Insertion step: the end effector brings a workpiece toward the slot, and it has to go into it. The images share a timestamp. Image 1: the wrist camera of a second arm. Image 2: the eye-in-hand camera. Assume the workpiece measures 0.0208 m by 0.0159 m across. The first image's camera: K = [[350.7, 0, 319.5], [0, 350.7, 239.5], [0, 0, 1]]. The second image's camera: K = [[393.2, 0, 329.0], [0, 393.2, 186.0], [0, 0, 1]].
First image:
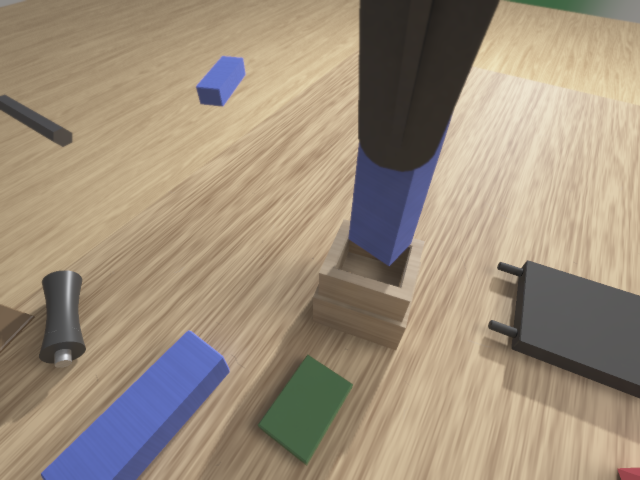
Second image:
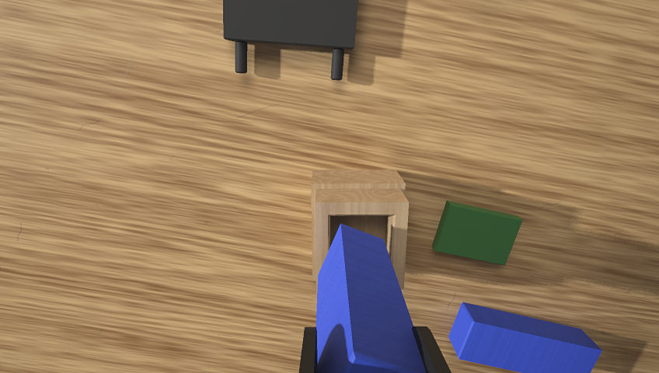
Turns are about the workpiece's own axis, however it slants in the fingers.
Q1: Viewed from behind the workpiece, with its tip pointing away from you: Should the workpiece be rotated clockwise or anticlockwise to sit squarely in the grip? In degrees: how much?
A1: 22° anticlockwise
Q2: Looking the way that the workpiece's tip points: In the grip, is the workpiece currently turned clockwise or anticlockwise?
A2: clockwise
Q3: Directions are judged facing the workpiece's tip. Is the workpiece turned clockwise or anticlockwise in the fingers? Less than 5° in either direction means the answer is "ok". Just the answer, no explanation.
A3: anticlockwise
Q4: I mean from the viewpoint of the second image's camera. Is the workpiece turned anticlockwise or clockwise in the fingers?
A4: clockwise
